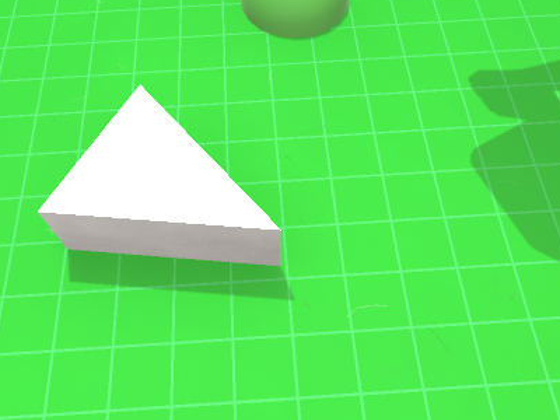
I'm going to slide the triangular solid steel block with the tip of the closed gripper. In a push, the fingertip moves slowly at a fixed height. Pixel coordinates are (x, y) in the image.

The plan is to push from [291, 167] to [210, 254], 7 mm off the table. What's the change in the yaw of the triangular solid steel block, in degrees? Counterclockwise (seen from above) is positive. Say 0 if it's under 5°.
-32
